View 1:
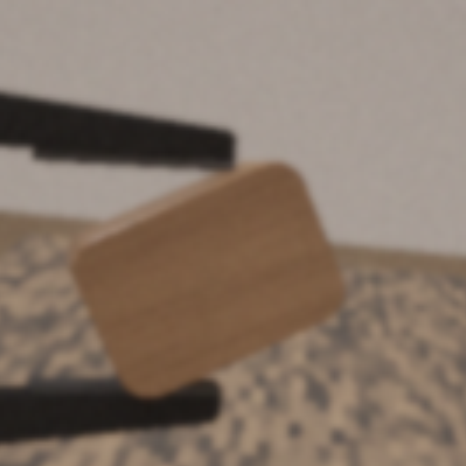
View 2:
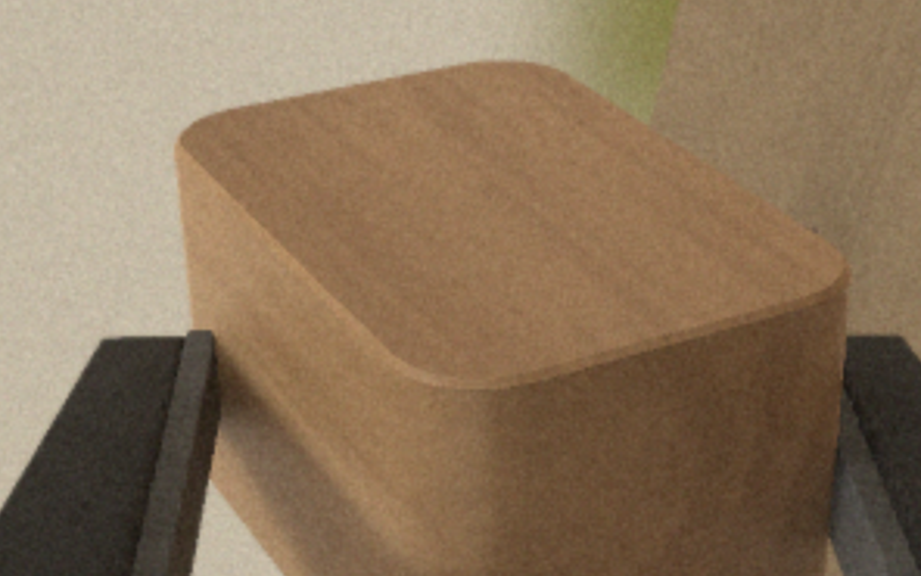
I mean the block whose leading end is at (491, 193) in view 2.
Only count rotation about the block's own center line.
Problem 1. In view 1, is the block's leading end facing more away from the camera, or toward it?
toward
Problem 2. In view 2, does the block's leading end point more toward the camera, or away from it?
toward
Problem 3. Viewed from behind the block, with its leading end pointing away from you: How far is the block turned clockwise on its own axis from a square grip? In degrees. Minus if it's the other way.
26.0
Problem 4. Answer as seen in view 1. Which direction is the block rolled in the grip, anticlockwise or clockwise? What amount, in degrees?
anticlockwise, 26.0°
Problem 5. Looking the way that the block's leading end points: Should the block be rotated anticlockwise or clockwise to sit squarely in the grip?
anticlockwise
